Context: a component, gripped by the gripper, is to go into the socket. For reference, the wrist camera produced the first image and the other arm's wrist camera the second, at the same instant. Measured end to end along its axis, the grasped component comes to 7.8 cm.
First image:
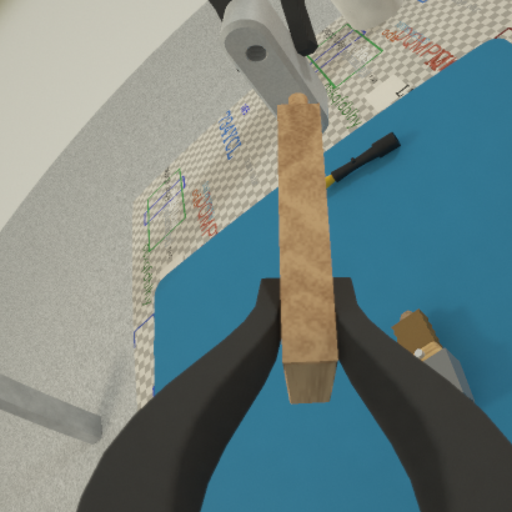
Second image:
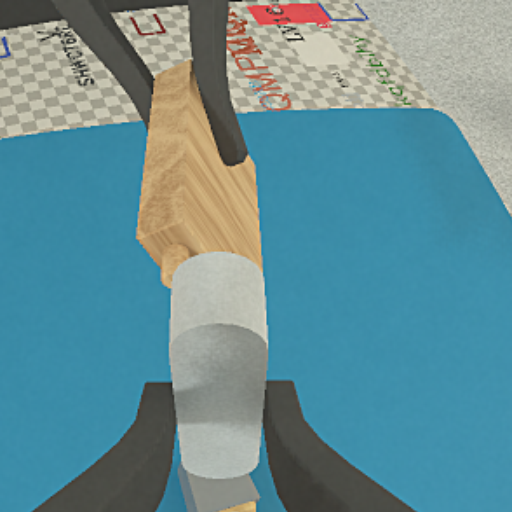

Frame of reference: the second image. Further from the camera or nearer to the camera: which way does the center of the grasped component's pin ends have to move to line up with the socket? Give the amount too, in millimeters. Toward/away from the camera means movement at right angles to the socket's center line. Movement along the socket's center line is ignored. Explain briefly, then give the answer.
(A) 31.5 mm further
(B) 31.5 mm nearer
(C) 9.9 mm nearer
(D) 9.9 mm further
The second image: tip at (206, 322), socket at (214, 339)
The first image: tip at (298, 129), socket at (278, 84)
Let g be the gap along the axis, d the offset away from the second image's camera, and s the offset to the right in the second image
s ≈ -1.5 mm
In the second image it looks 3.7 mm out along the axis: 0.81 g - 0.59 d = 3.7
In the first image it looks 13.5 mm out along the axis: 0.64 g + 0.66 d + 0.4 s = 13.5
Solving: g = 11.8 mm, d = 9.9 mm
So: C
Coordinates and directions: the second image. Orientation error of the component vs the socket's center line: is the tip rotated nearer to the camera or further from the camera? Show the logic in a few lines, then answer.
Tip at (206, 322)
50 mm back along its center line: (207, 177)
If it were straight, that would be at (206, 167)
The difference has a component of 10.3 px further from the camera
At about 2.92 px/mm, that's 10.3 / 2.92 = 3.5 mm
Its rear end leans asin(3.5 / 50) = 4° that way, so its tip points nearer to the camera
So: Nearer
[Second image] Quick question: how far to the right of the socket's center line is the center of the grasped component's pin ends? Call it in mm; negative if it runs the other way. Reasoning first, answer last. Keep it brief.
Tip at (206, 322), socket at (214, 339)
Gap along the axis ≈ 11.8 mm
Pushed straight in, it lands at (206, 368)
Its miss has a component of 7.6 px to the left
Scale that way ≈ 5.13 px/mm
Offset = 7.6 / 5.13 = 1.5 mm
So: -1.5
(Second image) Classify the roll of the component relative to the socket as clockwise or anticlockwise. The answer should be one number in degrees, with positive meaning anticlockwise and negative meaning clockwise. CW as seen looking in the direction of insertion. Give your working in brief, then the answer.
Across its tip, its midline runs from (195, 325) to (217, 318)
Matched to the socket, that would run from (193, 322) to (219, 321)
So it's rolled about 26° clockwise
So: -26
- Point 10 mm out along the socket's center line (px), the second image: (213, 298)
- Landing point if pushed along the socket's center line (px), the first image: (298, 104)
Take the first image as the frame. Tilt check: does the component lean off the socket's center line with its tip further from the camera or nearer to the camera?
Nearer
